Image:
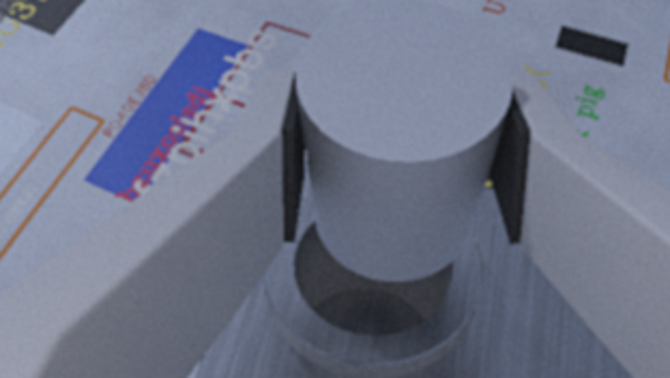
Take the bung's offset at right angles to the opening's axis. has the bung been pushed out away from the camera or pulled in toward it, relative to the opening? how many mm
pushed out away from the camera, 3 mm
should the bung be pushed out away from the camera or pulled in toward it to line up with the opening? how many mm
pulled in toward the camera, 3 mm
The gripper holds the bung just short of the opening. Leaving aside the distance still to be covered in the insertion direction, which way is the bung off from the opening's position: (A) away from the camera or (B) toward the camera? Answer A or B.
A
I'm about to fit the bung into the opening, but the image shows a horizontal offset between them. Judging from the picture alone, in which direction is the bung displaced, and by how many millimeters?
Right, 3 mm.
